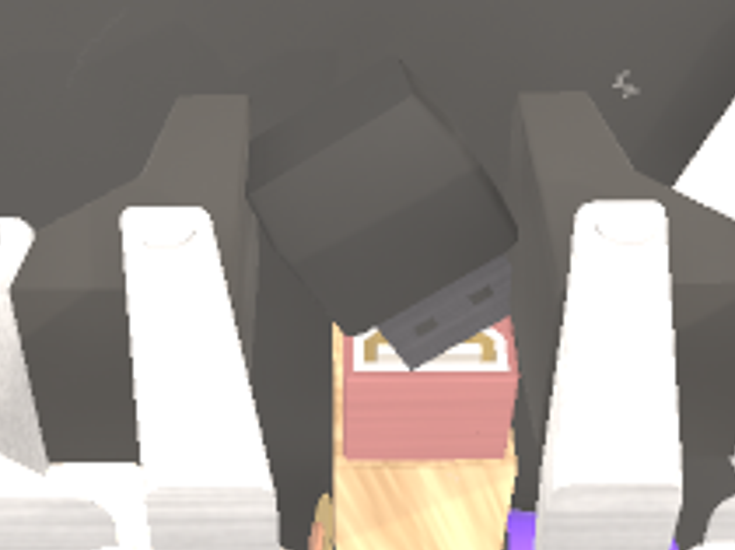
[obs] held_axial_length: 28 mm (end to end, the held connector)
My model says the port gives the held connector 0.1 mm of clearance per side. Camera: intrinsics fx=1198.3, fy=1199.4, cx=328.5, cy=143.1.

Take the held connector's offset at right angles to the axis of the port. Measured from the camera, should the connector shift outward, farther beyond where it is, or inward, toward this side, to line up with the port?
Outward

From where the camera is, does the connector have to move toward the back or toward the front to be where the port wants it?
back

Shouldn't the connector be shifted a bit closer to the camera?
No

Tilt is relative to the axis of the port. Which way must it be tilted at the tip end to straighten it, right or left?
left

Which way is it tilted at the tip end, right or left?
right

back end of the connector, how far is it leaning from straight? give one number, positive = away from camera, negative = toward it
+2.5°

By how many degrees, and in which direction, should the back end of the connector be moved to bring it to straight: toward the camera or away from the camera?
2.5°, toward the camera

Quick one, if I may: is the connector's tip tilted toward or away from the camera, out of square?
Toward

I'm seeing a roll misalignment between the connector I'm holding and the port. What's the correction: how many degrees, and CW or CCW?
12.3° CW

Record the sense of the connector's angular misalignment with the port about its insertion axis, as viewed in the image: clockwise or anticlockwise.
anticlockwise

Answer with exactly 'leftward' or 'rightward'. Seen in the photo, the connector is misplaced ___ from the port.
rightward
